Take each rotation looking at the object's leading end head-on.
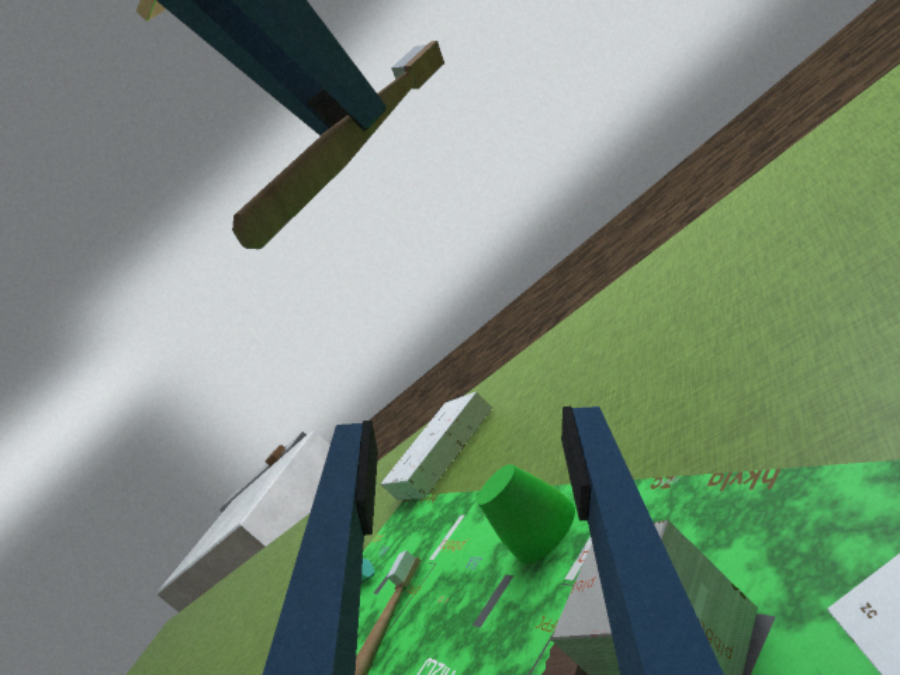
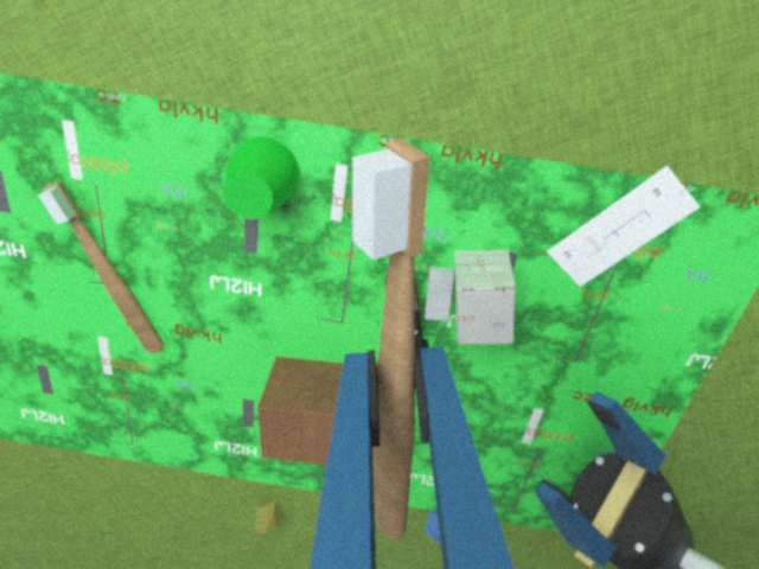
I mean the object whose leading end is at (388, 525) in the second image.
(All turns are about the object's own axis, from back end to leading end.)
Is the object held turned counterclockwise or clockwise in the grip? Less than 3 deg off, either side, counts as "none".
Clockwise
